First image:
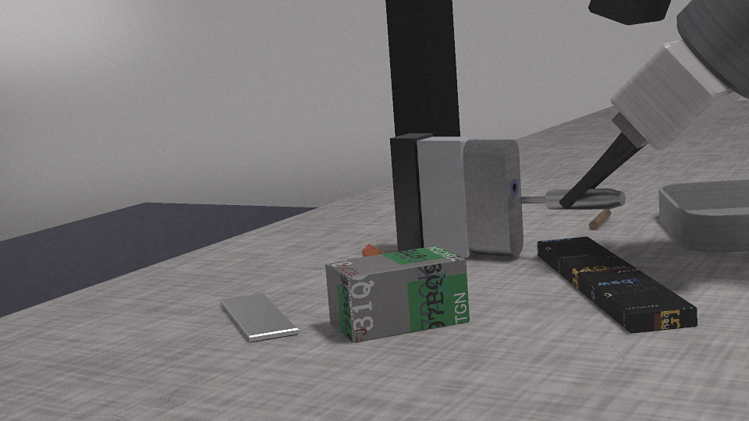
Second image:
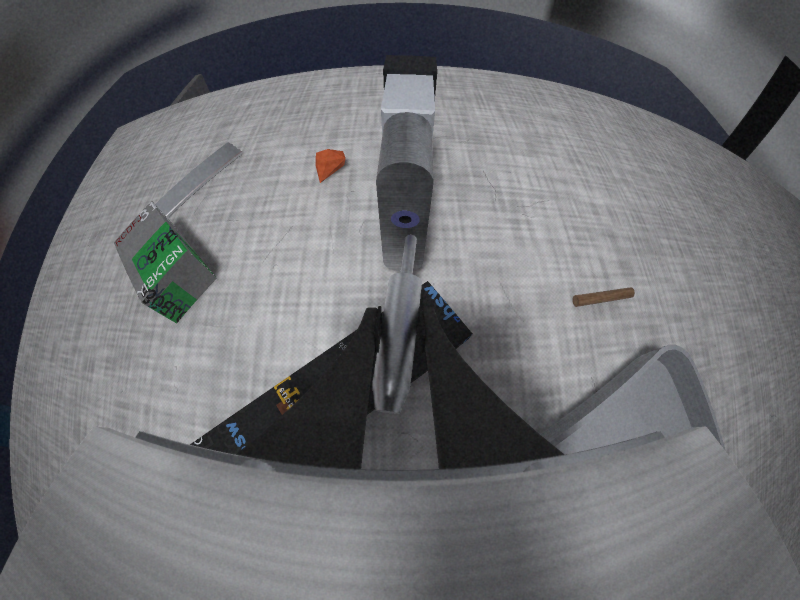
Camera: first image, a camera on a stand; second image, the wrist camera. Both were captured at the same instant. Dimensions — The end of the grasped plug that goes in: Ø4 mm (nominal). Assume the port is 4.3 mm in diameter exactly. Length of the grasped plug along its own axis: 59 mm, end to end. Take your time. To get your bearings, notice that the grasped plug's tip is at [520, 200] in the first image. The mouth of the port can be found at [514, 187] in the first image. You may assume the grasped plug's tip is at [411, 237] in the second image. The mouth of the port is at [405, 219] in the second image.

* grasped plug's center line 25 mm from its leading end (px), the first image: [562, 199]
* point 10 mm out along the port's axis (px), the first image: [531, 188]
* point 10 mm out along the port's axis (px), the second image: [404, 244]
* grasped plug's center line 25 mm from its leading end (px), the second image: [402, 300]
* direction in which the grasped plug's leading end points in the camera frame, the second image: [0.13, -0.89, 0.43]
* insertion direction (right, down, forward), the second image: [0.05, -0.92, 0.38]
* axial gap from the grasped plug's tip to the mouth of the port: 2 mm
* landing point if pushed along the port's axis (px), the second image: [411, 232]
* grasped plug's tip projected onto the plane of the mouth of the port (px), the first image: [517, 200]
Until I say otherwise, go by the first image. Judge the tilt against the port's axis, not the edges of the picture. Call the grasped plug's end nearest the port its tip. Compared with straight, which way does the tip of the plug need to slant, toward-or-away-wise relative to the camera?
Toward the camera
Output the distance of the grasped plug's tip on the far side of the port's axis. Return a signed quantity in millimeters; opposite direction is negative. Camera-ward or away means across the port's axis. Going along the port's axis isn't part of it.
4
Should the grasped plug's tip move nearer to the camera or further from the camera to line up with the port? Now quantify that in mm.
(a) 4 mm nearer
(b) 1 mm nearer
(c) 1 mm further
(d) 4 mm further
a
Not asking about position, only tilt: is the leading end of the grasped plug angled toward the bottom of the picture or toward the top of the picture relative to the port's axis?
down
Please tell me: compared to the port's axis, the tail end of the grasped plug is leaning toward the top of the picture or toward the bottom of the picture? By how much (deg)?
2.6° up
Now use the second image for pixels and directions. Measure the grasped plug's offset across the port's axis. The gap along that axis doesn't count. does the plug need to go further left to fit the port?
yes
